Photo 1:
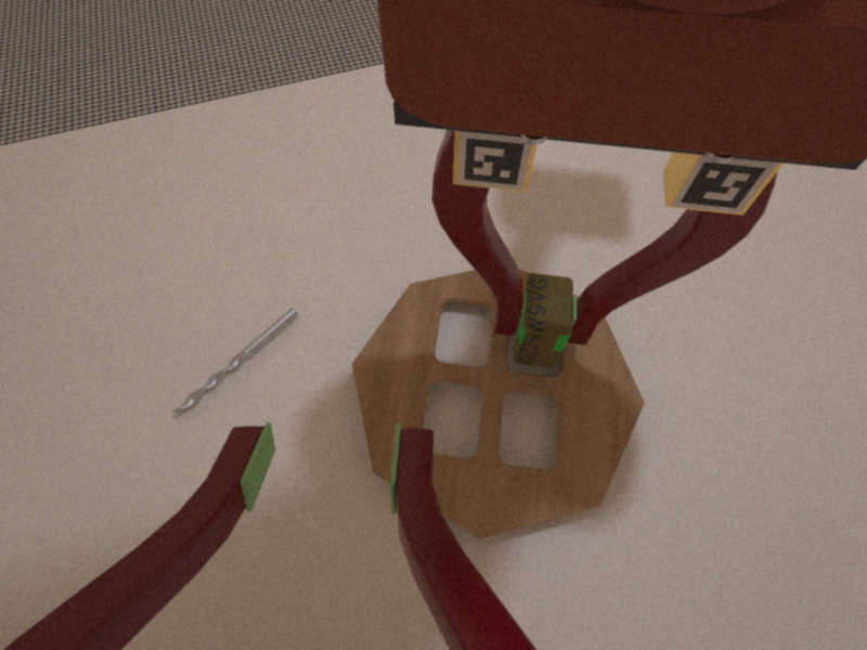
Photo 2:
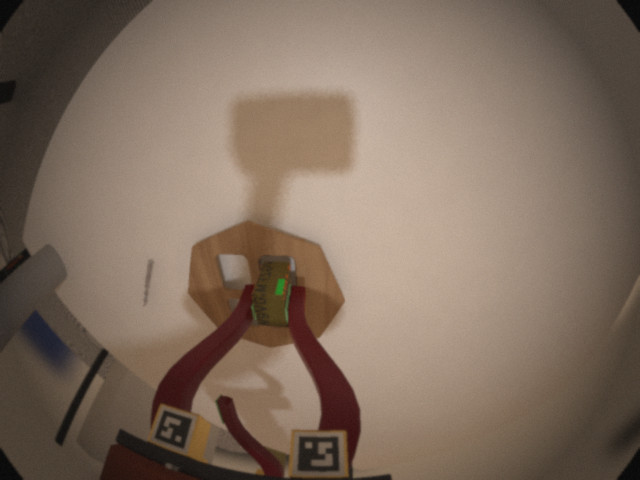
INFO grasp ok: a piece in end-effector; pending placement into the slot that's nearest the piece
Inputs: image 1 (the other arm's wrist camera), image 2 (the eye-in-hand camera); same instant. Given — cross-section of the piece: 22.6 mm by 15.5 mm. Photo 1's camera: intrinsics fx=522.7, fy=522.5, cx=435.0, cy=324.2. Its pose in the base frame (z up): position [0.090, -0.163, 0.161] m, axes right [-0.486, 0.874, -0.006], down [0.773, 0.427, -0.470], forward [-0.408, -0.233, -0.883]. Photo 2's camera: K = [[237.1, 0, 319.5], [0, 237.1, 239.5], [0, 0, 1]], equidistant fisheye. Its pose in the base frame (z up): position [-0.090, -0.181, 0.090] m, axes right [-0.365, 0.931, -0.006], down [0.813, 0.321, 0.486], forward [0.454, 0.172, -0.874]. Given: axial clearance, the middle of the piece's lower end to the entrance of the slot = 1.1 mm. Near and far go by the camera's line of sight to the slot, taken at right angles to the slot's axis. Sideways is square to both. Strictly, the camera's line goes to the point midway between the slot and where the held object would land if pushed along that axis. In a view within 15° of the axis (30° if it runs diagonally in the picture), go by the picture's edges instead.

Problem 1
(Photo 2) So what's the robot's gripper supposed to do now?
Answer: It's lined up and straight, so guide it straight in.
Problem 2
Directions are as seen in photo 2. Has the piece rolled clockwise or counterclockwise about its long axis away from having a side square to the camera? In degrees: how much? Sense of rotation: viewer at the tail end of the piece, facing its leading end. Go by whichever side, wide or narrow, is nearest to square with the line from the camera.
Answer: counterclockwise, 16 deg
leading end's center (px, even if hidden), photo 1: (535, 339)
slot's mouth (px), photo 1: (535, 340)
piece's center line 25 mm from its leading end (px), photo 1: (548, 305)
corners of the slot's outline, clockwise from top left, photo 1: (511, 306), (562, 313), (560, 376), (506, 369)
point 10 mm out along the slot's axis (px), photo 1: (539, 328)
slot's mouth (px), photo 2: (278, 276)
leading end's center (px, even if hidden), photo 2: (277, 277)
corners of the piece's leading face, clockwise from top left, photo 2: (263, 261), (289, 262), (291, 292), (267, 291)
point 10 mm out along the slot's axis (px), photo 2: (275, 287)
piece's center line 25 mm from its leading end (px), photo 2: (270, 308)
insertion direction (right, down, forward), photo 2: [0.01, -0.49, 0.87]
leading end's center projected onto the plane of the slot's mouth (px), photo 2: (278, 276)
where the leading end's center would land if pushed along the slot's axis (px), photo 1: (535, 340)
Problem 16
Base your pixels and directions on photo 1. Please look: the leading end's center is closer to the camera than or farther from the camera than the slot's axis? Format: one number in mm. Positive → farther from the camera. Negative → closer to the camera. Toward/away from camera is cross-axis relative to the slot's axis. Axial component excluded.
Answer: 0
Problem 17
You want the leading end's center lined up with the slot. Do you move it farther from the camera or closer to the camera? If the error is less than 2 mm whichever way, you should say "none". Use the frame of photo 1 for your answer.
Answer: none
